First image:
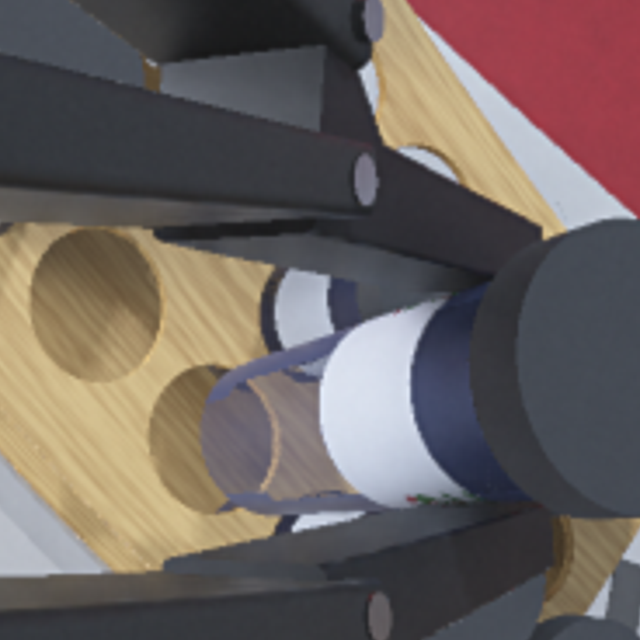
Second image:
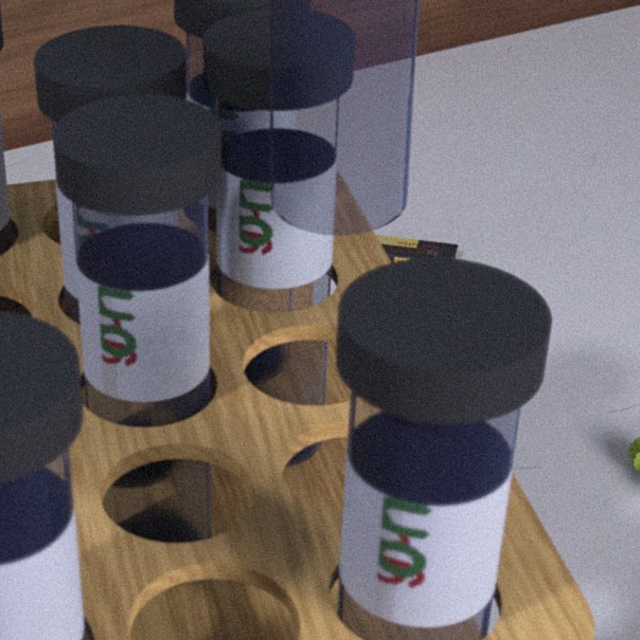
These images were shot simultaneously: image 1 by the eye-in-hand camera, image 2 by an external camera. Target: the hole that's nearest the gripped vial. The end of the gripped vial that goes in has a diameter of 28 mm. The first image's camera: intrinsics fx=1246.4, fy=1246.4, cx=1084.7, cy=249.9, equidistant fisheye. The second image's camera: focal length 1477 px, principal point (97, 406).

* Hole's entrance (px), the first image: (215, 439)
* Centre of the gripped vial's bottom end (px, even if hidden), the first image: (267, 438)
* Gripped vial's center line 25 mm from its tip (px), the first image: (320, 428)
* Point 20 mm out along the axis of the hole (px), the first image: (247, 438)
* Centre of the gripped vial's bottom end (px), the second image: (338, 202)
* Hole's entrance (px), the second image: (312, 364)
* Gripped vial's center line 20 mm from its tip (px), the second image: (340, 116)
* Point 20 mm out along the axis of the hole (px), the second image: (315, 289)
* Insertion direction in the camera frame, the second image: [0.05, 0.80, 0.60]
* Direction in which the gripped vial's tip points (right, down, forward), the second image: [0.08, 0.77, 0.63]
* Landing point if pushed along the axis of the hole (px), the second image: (330, 369)
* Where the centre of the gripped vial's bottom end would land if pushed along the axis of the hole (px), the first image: (196, 440)
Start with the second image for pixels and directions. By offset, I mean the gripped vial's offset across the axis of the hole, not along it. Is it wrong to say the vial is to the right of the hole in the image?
No
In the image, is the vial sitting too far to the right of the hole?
Yes
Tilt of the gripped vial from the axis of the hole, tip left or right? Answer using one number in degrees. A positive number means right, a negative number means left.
1.3
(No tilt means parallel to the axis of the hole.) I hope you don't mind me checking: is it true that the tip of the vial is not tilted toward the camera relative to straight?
Yes
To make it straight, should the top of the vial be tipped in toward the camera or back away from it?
It should be tipped 2.6 degrees back away from the camera.
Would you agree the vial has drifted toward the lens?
Yes
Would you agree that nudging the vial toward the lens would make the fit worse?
Yes
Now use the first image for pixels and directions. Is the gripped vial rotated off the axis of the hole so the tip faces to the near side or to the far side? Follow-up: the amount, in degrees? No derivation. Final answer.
0.0°
